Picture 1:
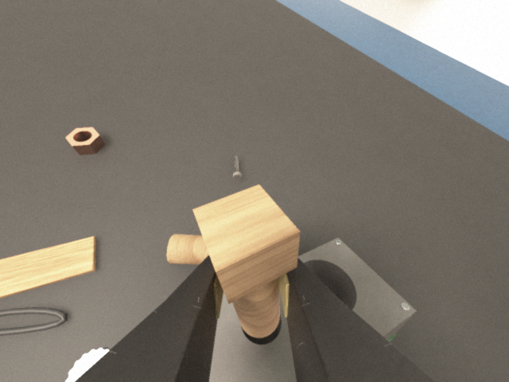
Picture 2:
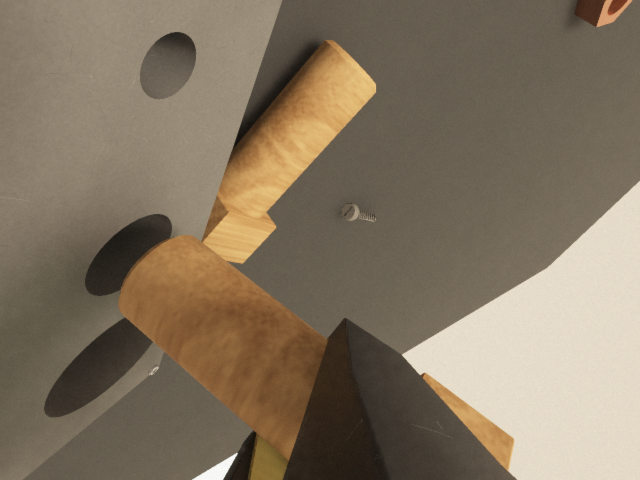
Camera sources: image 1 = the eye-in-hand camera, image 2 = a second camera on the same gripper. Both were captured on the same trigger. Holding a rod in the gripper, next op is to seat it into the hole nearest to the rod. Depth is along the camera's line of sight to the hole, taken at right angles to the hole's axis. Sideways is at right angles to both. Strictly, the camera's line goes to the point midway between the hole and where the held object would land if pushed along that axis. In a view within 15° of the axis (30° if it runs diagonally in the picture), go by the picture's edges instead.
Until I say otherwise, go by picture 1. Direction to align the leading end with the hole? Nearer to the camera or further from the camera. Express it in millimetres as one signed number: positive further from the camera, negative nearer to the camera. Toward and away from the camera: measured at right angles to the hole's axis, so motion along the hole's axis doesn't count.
0

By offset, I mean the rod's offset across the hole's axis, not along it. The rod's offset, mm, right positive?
-1 mm

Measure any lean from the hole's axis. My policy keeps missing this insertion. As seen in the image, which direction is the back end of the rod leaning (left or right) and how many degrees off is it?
Left, 3 degrees

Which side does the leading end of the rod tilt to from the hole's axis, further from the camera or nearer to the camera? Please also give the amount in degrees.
4 degrees further

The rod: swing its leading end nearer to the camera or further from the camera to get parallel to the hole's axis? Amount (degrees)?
4 degrees nearer

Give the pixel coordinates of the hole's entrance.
[261, 320]

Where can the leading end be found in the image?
[259, 314]

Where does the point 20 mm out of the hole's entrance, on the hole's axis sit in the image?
[260, 307]

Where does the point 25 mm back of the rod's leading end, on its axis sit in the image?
[256, 299]

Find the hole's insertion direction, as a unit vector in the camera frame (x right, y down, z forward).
[0.03, 0.81, 0.59]

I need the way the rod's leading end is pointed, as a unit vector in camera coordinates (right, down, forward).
[0.08, 0.76, 0.64]

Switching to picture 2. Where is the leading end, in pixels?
[157, 272]

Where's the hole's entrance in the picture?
[132, 255]

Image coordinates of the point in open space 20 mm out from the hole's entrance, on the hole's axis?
[183, 299]

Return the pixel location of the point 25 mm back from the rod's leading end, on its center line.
[223, 326]

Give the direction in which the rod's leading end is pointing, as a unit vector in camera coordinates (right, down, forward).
[-0.79, -0.56, 0.23]

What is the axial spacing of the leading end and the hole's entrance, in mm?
9

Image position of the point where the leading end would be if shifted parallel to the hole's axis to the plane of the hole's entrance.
[134, 252]

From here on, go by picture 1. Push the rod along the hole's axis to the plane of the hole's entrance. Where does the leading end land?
[259, 320]
